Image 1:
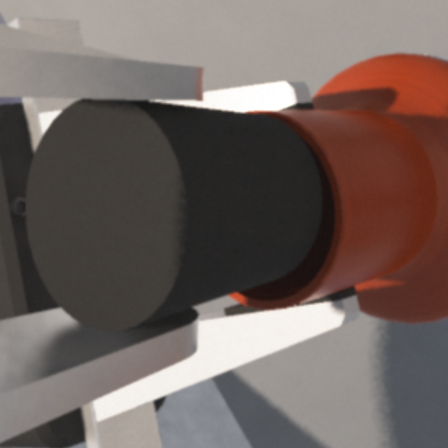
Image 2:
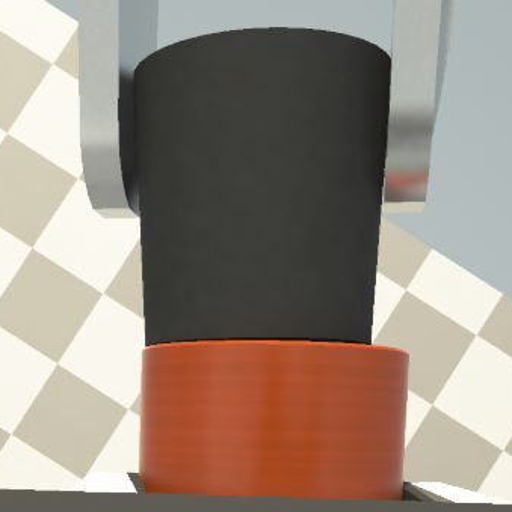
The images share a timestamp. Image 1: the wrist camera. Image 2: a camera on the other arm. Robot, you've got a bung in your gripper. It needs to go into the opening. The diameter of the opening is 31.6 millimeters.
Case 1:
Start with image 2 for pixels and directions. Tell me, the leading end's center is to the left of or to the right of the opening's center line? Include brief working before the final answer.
Leading end at (256, 346), opening at (273, 351)
Gap along the axis ≈ 0.5 mm
Pushed straight in, it lands at (256, 350)
Its miss has a component of 17.0 px to the left
Scale that way ≈ 7.63 px/mm
Offset = 17.0 / 7.63 = 2.2 mm
Answer: Left
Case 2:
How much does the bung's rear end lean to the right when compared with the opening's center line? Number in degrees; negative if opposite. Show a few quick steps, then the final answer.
Leading end at (256, 346)
30 mm back along its center line: (260, 111)
If it were straight, that would be at (265, 110)
The difference has a component of 5.3 px to the left
At about 7.84 px/mm, that's 5.3 / 7.84 = 0.7 mm
Its rear end leans asin(0.7 / 30) = 1° that way, so its leading end points to the right
Answer: -1
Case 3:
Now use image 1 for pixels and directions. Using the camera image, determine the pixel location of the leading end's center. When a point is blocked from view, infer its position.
(251, 197)
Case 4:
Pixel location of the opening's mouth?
(258, 210)
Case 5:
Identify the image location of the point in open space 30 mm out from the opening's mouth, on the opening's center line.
(130, 230)
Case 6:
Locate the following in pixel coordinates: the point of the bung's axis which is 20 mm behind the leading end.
(171, 205)
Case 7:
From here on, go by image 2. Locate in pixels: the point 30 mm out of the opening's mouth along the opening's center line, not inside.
(282, 116)
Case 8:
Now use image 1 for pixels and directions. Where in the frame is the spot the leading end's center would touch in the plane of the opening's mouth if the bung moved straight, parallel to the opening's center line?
(253, 197)
